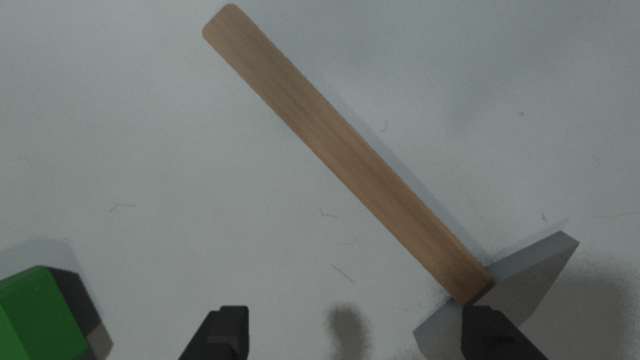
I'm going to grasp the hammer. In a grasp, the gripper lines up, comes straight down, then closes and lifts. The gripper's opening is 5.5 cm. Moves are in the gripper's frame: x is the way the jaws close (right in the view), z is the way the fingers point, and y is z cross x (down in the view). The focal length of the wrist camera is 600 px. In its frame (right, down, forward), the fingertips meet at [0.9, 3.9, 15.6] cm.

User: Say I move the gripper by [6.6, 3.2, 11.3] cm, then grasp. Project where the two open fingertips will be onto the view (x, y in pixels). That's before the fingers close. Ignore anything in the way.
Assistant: [424, 293] and [545, 293]

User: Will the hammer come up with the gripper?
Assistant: Yes.

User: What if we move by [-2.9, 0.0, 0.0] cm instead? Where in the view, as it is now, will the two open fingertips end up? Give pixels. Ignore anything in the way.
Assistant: [137, 328] and [349, 328]

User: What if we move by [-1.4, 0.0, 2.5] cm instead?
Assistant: [212, 295] and [395, 295]

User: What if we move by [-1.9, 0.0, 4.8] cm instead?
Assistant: [208, 271] and [370, 271]

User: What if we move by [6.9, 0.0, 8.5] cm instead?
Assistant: [446, 242] and [583, 242]

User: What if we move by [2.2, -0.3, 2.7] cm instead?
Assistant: [331, 284] and [512, 284]

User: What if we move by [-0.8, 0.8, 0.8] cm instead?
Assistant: [225, 343] and [425, 343]

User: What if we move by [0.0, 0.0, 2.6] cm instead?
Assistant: [258, 294] and [440, 294]
